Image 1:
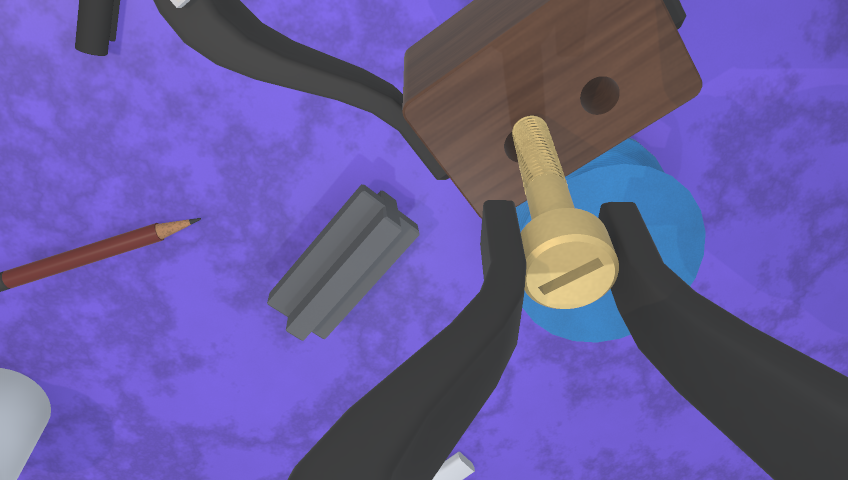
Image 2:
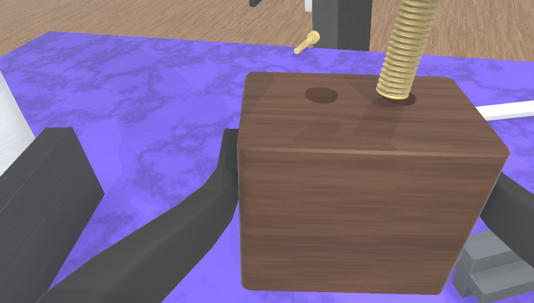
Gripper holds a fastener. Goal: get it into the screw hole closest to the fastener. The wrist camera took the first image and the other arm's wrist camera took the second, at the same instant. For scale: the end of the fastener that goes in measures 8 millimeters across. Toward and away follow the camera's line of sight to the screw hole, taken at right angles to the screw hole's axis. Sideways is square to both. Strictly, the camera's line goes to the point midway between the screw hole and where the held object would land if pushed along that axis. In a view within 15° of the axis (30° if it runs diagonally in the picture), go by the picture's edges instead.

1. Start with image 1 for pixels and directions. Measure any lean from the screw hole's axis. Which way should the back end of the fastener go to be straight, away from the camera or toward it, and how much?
Toward the camera, 5 degrees.
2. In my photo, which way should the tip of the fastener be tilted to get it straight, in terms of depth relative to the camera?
Away from the camera
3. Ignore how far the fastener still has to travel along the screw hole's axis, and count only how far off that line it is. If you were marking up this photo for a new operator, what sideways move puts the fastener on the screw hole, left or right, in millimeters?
Left, 2.6 mm
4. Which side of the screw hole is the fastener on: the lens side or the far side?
the lens side
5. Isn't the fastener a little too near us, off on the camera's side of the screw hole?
Yes
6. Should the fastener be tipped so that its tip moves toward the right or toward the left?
Its tip should move toward the left.
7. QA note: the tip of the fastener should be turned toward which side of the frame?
Left
